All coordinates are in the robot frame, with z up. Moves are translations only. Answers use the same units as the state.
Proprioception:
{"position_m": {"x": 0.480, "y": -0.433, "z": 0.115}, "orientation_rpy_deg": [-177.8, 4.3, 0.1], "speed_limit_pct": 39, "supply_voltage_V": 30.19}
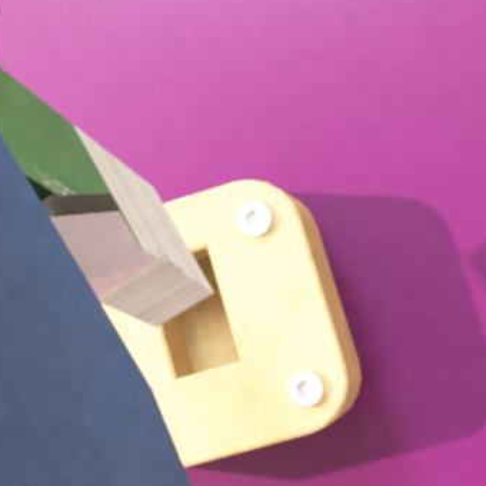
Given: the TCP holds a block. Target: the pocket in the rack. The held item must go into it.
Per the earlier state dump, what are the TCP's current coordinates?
{"x": 0.480, "y": -0.433, "z": 0.115}
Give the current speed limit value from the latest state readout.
39%
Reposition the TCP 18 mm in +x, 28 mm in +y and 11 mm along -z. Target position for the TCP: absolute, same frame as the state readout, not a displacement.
{"x": 0.498, "y": -0.405, "z": 0.104}
